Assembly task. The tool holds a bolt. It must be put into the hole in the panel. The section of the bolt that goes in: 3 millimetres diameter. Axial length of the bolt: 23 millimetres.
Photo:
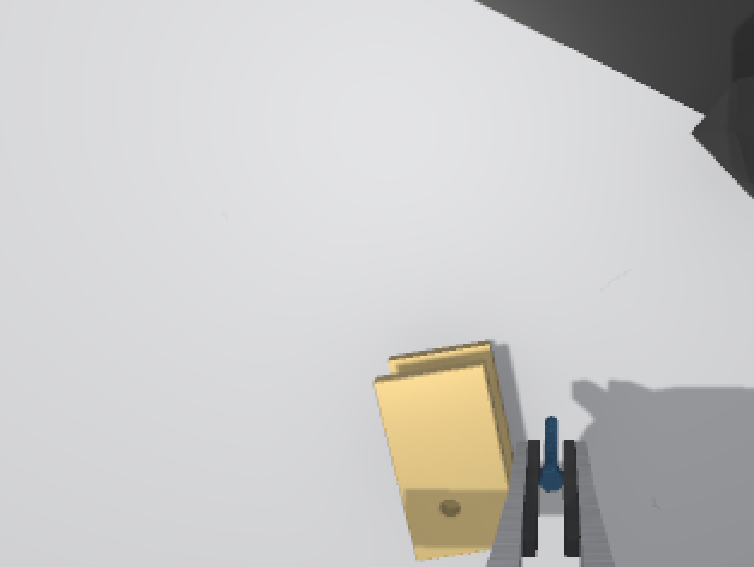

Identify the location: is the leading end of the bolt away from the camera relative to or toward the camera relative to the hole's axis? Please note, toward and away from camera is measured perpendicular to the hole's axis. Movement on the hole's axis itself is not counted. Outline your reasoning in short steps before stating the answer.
Tip at (551, 421), hole at (449, 509)
Gap along the axis ≈ 7.0 mm
Pushed straight in, it lands at (551, 408)
Its miss has a component of 114.4 px toward the camera
Scale that way ≈ 3.84 px/mm
Offset = 114.4 / 3.84 = 29.8 mm
Answer: toward
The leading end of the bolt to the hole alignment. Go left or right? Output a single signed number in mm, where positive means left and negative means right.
20.2
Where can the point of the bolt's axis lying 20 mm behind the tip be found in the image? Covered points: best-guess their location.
(551, 472)
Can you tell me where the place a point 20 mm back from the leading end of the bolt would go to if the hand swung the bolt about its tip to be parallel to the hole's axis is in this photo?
(551, 465)
